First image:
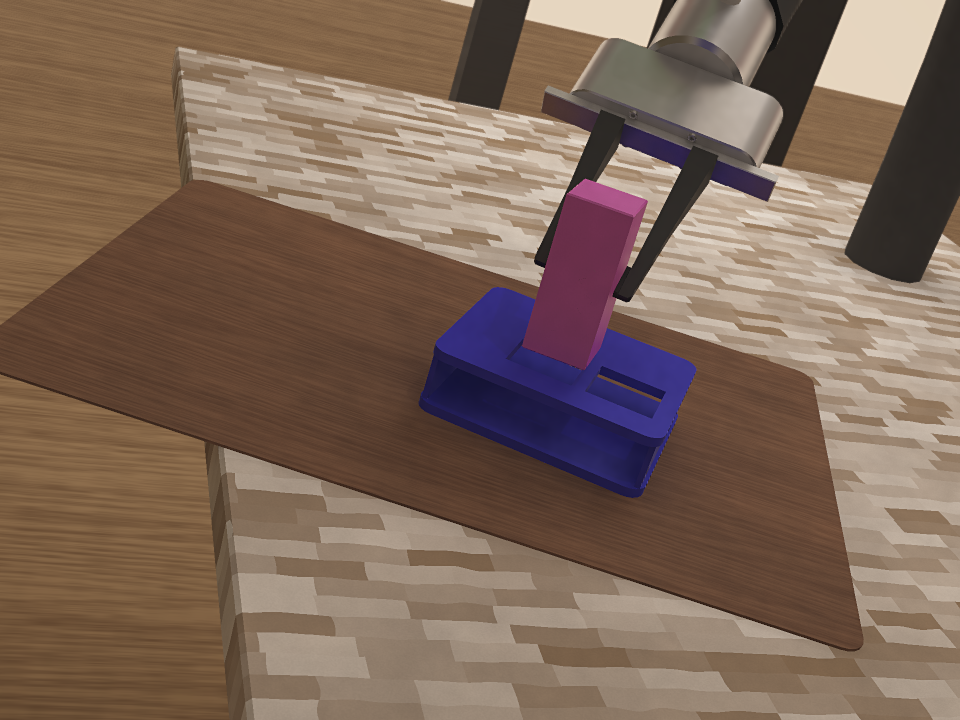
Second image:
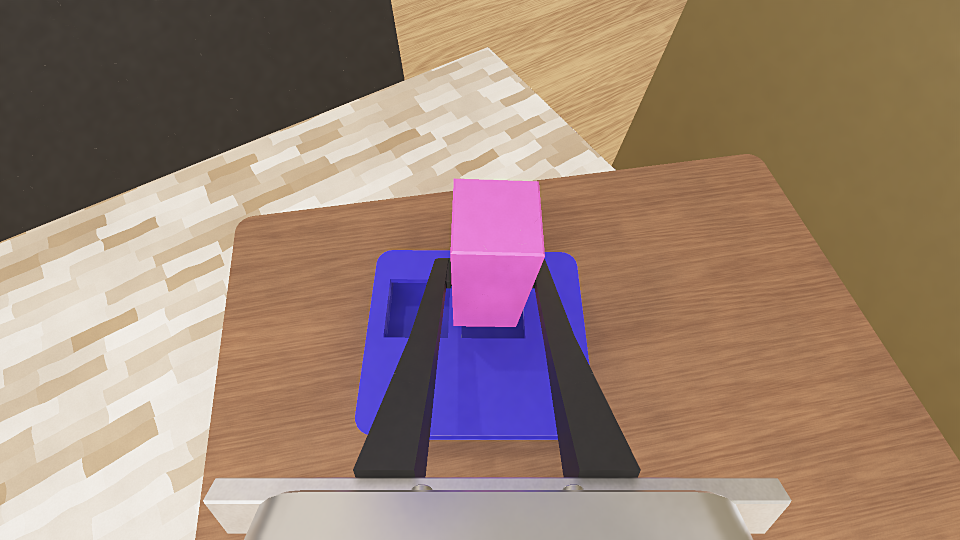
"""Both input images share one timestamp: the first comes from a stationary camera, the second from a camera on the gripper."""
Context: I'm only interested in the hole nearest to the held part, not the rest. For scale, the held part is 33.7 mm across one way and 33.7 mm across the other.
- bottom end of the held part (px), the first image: [561, 348]
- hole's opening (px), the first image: [548, 359]
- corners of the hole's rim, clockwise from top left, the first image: [526, 335], [588, 360], [571, 385], [505, 358]
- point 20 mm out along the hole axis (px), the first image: [559, 325]
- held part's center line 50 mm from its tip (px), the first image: [589, 259]
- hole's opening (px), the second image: [492, 308]
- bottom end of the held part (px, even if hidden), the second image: [484, 298]
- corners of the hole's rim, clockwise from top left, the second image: [462, 279], [522, 280], [525, 338], [461, 338]
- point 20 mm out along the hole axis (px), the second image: [494, 294]
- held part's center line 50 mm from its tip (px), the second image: [491, 256]
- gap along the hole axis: 0.98 cm
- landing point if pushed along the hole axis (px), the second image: [484, 304]
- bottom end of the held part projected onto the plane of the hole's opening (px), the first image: [555, 364]
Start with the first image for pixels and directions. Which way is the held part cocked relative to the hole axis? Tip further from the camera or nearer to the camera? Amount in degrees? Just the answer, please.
nearer, 1 degree
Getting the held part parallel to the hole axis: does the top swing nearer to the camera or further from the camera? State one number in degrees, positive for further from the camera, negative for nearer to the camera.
-1
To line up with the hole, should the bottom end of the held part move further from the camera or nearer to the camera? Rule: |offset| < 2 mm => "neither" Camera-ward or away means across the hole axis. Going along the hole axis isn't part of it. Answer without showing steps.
further
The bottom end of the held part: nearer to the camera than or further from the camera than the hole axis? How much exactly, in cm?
nearer, 0.30 cm
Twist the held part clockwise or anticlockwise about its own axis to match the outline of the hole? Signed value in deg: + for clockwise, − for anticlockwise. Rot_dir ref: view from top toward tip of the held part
0
